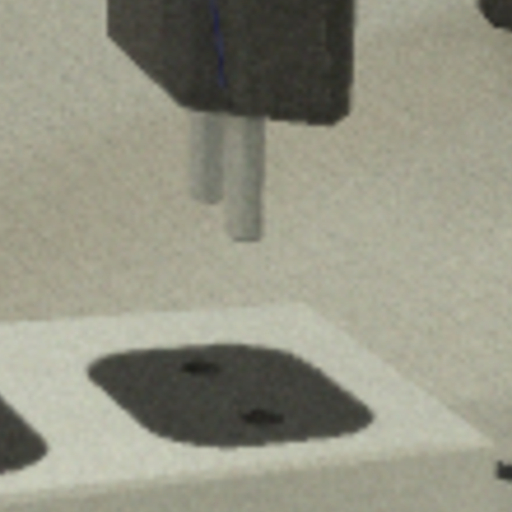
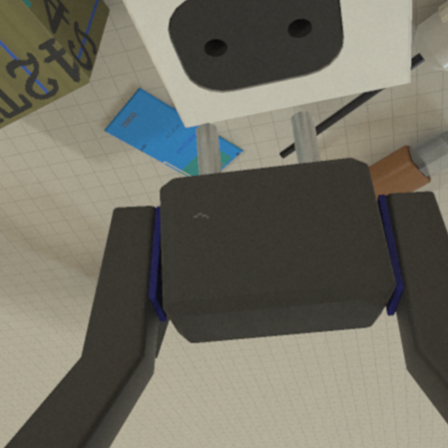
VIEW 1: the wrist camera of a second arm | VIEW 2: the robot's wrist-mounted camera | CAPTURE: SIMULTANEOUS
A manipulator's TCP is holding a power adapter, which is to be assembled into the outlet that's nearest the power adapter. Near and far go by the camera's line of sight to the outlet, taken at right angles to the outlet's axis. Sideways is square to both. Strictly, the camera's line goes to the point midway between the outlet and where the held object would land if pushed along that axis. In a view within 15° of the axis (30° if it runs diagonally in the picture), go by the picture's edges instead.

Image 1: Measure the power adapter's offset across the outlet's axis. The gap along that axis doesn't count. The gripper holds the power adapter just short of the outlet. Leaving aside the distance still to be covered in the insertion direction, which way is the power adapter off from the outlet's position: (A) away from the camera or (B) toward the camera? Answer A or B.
B
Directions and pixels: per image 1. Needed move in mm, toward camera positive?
-2.0 mm
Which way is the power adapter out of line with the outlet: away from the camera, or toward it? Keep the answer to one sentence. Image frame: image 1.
It is out of line toward the camera.
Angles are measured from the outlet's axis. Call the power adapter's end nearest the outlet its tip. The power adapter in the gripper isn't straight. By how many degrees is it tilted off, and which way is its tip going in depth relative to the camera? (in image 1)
3°, tip toward the camera
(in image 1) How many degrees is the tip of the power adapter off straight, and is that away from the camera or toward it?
3°, toward the camera
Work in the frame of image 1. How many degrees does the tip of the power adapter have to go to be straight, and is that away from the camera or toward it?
3°, away from the camera
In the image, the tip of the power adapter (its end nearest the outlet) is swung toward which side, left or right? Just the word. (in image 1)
left
